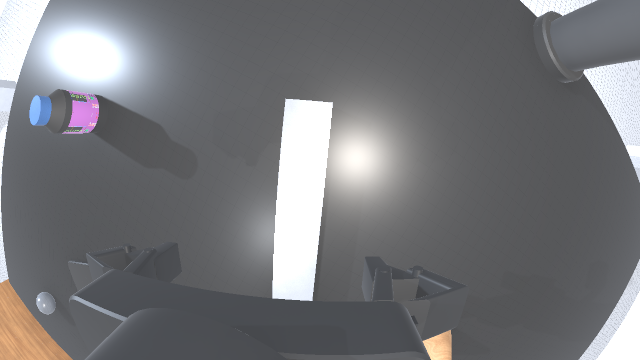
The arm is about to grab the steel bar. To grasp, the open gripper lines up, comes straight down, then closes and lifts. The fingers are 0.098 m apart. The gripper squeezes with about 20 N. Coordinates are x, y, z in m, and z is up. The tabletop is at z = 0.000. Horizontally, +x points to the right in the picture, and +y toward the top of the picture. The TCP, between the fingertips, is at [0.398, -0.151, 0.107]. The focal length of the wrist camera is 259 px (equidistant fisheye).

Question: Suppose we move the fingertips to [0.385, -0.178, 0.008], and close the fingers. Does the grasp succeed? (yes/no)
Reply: yes
